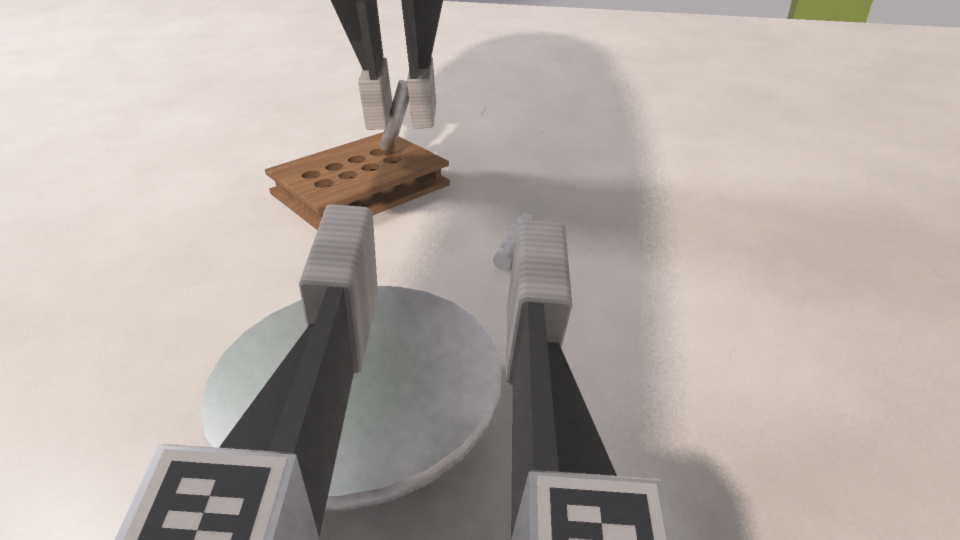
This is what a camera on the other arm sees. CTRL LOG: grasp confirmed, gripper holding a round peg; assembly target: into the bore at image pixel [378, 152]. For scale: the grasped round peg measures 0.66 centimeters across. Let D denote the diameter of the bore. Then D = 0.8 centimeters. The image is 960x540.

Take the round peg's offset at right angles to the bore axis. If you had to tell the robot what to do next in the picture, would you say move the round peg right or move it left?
I'd say move it left.
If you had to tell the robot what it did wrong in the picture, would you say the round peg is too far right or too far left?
I'd say it's too far right.
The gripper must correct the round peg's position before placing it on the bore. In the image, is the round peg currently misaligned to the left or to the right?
To the right
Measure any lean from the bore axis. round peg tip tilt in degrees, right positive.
-21
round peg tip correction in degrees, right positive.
21
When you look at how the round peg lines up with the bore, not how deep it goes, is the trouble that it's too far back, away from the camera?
No
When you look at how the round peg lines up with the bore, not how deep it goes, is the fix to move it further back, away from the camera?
Yes
